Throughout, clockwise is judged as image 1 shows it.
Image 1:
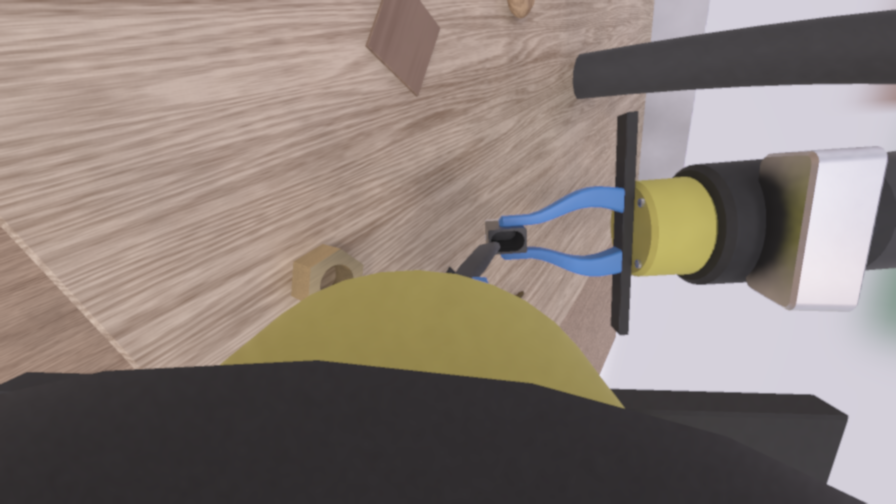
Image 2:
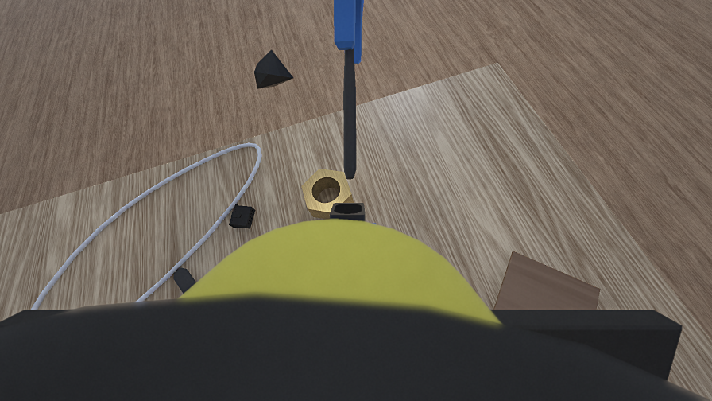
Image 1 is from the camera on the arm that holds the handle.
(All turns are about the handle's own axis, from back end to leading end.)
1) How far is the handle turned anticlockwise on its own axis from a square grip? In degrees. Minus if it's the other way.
16
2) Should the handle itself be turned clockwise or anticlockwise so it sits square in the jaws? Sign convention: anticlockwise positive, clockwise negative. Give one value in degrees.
-16
